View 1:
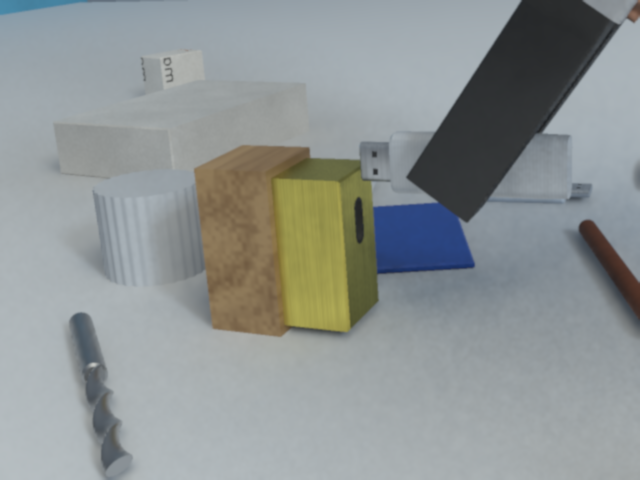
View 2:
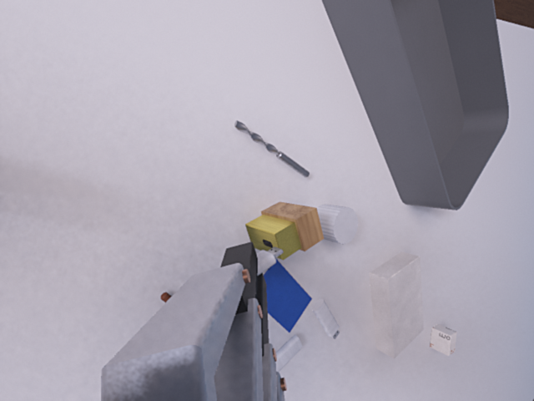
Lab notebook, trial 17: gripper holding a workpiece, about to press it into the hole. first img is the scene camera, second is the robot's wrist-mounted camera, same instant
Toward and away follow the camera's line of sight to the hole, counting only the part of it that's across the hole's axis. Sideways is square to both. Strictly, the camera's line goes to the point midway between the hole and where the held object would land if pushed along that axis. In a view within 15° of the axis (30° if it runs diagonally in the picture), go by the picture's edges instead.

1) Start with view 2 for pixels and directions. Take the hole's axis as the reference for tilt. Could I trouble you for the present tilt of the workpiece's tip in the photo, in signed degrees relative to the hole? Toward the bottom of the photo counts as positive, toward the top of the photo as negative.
-1.9°
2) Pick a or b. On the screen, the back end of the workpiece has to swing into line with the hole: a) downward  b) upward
b
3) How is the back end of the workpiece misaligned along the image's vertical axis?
Tilted down
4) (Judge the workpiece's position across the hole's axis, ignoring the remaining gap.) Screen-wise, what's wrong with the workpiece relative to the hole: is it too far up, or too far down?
It's too far down on the screen.
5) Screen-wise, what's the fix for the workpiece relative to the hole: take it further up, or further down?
Take it further up on the screen.
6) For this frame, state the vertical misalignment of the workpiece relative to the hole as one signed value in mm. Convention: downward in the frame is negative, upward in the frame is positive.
-6 mm
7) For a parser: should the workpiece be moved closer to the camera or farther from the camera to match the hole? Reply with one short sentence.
It should be moved farther from the camera.
